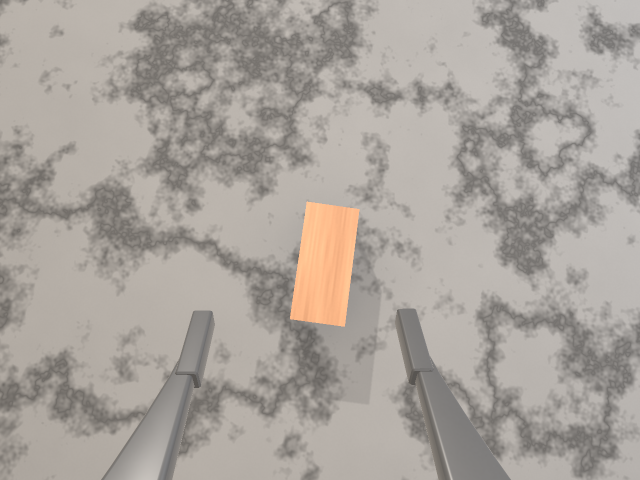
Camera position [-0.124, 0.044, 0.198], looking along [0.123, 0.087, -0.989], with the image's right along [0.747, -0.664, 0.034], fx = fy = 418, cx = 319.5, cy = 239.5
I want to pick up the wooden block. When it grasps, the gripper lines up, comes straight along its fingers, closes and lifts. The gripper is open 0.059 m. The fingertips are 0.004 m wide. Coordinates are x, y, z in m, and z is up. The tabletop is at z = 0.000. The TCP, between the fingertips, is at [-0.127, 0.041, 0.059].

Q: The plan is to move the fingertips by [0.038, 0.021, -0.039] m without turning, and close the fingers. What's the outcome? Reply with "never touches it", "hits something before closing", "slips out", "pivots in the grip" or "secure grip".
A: secure grip
